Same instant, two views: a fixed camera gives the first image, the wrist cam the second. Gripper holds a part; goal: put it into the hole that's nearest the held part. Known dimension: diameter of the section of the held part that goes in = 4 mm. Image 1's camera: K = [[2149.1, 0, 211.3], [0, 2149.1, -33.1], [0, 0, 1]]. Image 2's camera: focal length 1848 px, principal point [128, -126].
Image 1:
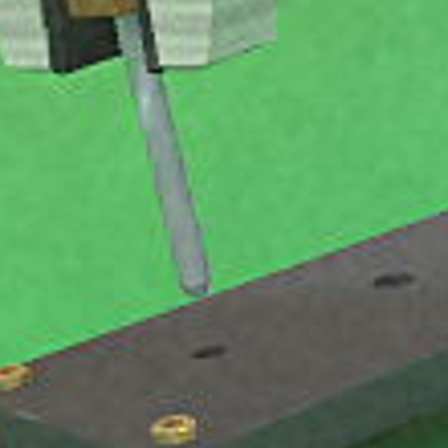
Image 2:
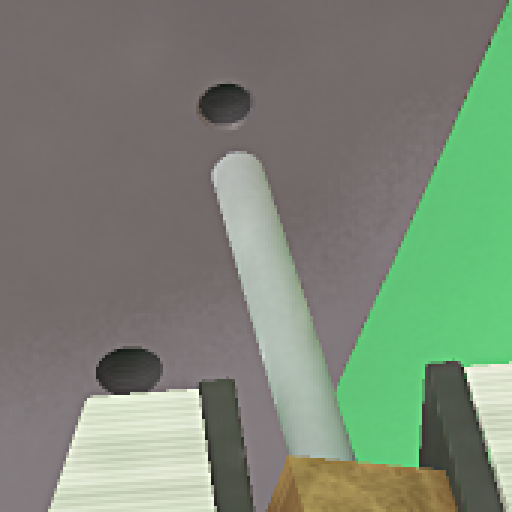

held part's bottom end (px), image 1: [199, 300]
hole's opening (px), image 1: [208, 351]
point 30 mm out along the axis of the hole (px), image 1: [172, 111]
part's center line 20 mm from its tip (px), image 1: [161, 143]
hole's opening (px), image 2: [225, 107]
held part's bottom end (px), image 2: [232, 154]
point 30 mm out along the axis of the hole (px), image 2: [275, 384]
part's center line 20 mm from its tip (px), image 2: [284, 328]
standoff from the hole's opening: 6.6 mm
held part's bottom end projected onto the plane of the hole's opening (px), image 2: [222, 102]
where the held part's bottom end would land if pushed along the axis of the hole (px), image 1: [207, 352]
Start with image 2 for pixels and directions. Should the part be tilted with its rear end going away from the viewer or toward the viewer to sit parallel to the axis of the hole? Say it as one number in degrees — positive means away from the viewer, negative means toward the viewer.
3
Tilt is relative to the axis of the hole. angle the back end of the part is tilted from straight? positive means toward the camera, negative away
+3°
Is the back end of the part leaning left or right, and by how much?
Right, 4°
